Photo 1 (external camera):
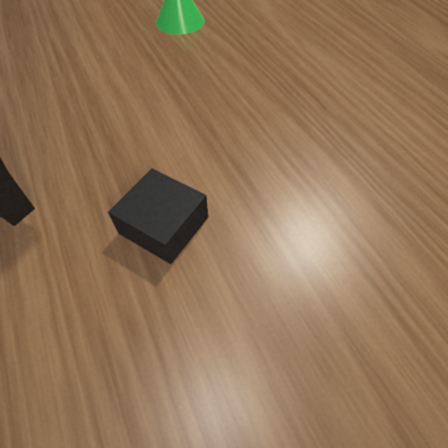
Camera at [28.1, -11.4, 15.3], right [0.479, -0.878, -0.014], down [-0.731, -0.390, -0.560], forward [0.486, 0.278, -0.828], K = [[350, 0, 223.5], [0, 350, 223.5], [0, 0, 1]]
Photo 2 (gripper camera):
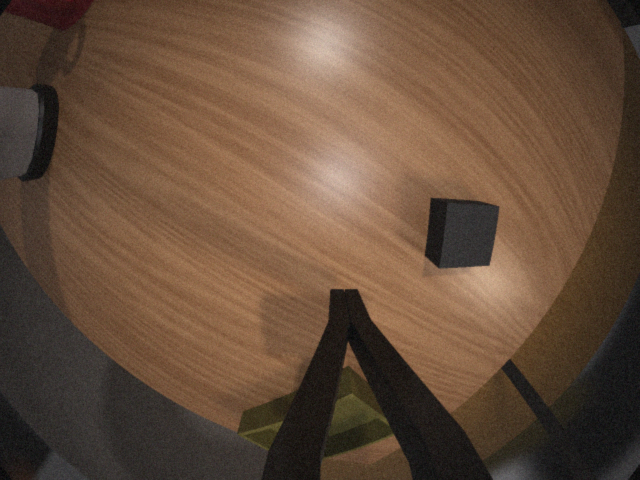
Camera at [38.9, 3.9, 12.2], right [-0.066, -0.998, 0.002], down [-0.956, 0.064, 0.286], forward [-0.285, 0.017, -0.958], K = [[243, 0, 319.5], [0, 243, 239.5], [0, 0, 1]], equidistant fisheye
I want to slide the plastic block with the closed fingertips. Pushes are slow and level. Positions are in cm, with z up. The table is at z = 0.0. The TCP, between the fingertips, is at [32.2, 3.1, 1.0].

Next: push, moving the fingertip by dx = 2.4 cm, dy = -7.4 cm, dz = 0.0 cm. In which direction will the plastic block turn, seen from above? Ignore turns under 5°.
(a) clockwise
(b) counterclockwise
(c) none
b

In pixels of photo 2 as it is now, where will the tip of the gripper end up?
[471, 247]

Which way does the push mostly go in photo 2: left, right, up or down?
right

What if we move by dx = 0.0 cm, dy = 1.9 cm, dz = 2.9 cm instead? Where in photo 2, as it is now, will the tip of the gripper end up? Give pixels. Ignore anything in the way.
[306, 336]
